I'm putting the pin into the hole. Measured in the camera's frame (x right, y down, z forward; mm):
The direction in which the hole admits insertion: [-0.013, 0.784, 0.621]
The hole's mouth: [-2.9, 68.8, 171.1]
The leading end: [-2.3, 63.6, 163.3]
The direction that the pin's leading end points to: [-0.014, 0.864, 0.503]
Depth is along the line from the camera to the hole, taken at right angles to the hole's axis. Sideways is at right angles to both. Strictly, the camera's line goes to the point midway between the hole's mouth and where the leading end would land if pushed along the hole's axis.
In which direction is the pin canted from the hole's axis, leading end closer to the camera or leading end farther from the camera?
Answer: Closer

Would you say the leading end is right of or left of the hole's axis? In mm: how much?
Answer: Right, 0.5 mm

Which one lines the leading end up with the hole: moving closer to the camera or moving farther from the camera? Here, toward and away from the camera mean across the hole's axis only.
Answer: Farther
